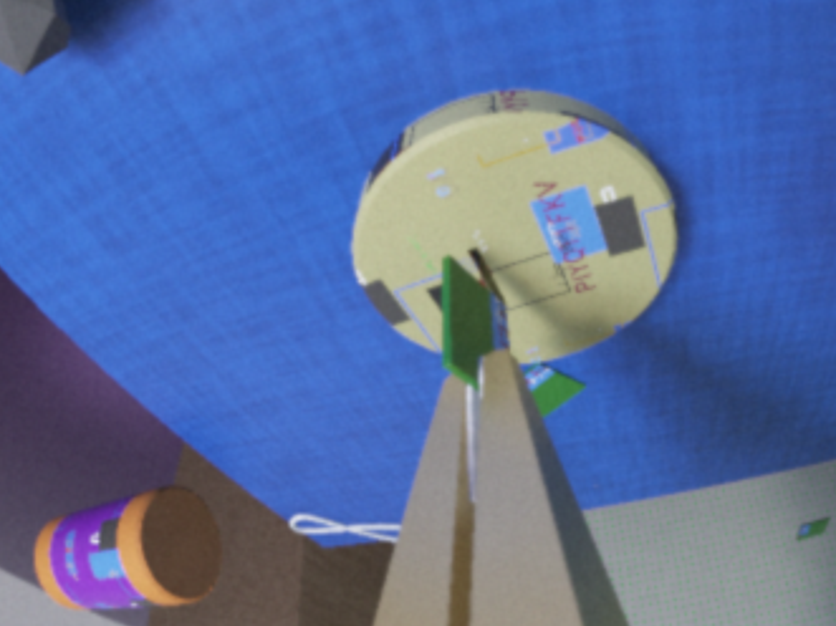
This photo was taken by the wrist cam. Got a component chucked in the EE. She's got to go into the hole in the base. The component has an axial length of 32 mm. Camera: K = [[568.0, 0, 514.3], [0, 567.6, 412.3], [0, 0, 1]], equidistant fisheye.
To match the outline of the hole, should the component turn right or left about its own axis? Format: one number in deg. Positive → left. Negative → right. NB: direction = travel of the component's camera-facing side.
-13
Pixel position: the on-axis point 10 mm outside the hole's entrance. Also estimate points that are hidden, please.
(491, 306)
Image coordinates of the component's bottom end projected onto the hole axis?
(491, 306)
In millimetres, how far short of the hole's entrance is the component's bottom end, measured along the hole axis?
10.1 mm
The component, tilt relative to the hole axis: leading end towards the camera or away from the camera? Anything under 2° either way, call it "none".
towards
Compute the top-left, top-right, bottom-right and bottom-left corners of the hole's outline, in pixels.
(467, 250), (476, 247), (509, 308), (501, 310)
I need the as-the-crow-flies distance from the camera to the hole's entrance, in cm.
15.5 cm
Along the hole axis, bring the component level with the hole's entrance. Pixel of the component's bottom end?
(475, 256)
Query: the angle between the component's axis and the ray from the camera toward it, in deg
46°
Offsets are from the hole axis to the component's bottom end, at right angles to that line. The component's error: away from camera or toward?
Toward the camera.
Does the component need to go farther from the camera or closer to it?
Farther from the camera, by 8.9 mm.
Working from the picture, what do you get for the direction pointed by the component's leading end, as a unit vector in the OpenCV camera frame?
[-0.08, -0.86, 0.51]
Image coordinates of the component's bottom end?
(475, 282)
